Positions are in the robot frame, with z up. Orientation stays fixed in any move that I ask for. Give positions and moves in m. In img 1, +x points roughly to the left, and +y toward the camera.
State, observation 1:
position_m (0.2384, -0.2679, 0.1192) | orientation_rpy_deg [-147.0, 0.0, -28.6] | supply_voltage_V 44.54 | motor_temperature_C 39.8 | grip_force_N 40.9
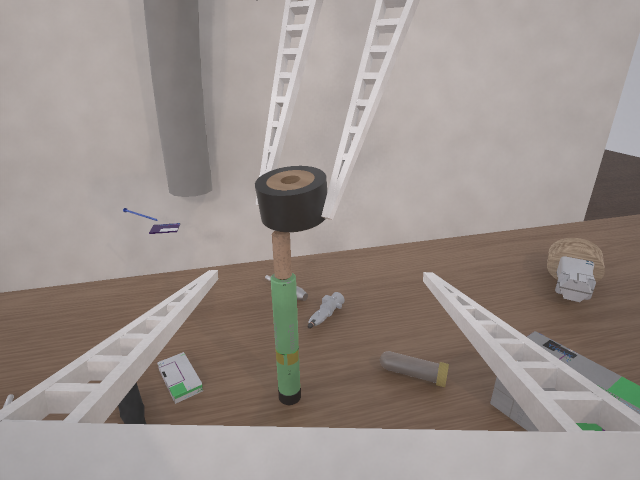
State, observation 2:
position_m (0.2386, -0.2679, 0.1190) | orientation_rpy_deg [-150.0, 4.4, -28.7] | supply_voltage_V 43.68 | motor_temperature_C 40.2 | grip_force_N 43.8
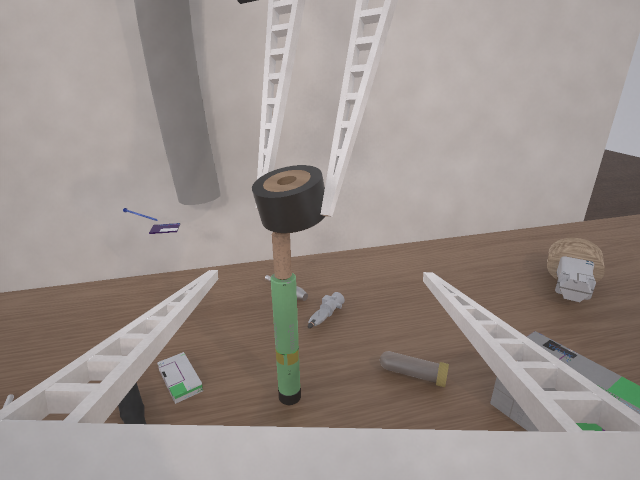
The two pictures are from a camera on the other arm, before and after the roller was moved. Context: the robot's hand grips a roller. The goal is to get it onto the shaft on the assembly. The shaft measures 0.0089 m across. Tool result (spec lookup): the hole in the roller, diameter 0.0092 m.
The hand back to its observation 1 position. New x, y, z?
(0.2384, -0.2679, 0.1192)
